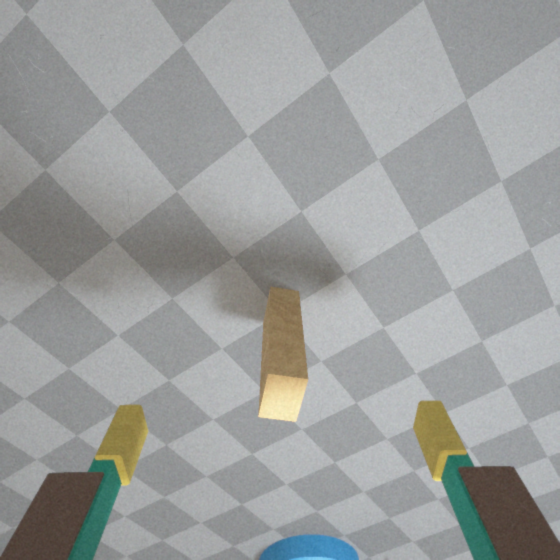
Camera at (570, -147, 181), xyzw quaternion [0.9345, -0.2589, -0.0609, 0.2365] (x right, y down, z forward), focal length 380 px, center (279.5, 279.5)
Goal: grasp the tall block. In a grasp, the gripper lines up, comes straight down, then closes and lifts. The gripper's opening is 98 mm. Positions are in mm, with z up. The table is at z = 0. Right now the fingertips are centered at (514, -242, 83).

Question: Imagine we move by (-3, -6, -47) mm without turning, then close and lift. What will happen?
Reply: It's held firmly, and lifts cleanly.

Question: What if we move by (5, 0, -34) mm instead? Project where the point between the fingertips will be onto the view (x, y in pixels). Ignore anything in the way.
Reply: (290, 351)

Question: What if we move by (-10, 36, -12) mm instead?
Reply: (205, 339)
